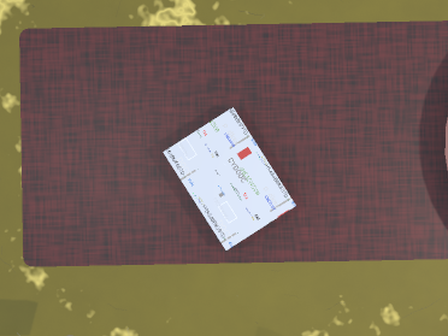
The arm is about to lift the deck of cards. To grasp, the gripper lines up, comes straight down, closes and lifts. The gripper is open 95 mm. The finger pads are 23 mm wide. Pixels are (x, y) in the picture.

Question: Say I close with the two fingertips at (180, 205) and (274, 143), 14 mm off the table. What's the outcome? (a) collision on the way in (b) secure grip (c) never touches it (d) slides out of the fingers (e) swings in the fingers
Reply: b
